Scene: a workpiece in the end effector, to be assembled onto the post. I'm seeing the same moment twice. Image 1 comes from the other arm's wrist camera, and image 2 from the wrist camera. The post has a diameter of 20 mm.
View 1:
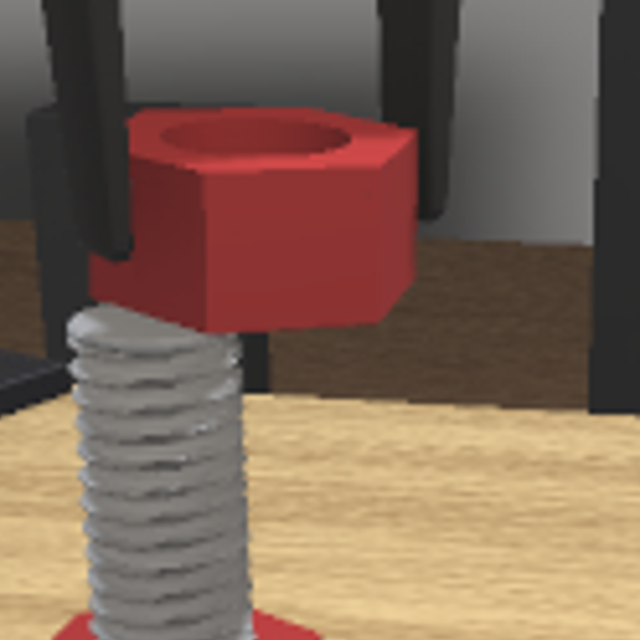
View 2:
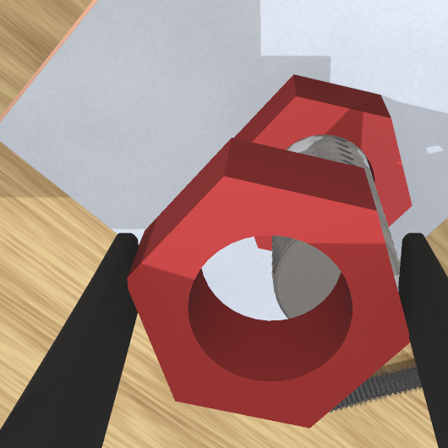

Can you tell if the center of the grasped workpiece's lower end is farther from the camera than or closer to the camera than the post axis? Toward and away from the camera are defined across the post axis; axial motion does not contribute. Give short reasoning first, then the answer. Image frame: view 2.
View 2: leading end at [271, 257], post at [337, 285]
View 1: leading end at [257, 289], post at [153, 318]
Let g be the gap along the axis, d the offset away from view 2's camera, and s the offset to the right in view 2
s ≈ -9.3 mm
In view 2 it looks -5.4 mm out along the axis: 0.47 g + 0.88 d + 0.07 s = -5.4
In view 1 it looks 2.7 mm out along the axis: 0.97 g + 0.22 d - 0.12 s = 2.7
Solving: g = 3.3 mm, d = -7.1 mm
=> Closer

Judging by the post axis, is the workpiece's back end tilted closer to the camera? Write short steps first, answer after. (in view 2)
If it were straight, the workpiece would be seen about 26° from end-on
It's seen about 24° from end-on
Its back end leans 26 - 24 = 2° closer to the camera, so its leading end points farther from the camera
=> Yes

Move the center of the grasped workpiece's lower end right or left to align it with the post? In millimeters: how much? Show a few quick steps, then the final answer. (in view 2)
Leading end at [271, 257], post at [337, 285]
Gap along the axis ≈ 3.3 mm
Pushed straight on, it lands at [271, 247]
Its miss has a component of 62.4 px left
Scale that way ≈ 6.69 px/mm
Offset = 62.4 / 6.69 = 9.3 mm
=> Right, 9.3 mm

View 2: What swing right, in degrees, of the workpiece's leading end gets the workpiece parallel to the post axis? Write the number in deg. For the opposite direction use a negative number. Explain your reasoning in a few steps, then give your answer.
Leading end at [271, 257]
10 mm back along its center line: [270, 287]
If it were straight, that would be at [271, 290]
The difference has a component of 0.6 px left
At about 7.49 px/mm, that's 0.6 / 7.49 = 0.1 mm
Its back end leans asin(0.1 / 10) = 1° that way, so its leading end points right
=> -1

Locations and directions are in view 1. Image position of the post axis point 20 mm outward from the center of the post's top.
[142, 138]

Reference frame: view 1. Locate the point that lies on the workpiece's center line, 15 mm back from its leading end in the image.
[256, 155]

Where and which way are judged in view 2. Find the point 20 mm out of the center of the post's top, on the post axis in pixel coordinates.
[348, 357]

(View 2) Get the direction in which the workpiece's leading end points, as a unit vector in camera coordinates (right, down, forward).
[0.01, -0.44, 0.90]

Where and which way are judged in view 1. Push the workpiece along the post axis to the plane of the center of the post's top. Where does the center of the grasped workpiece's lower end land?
[258, 318]

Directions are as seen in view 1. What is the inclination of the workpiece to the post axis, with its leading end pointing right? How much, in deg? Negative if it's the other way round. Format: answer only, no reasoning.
-2

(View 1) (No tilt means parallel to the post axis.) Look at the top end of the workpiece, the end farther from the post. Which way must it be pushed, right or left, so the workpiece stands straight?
Left
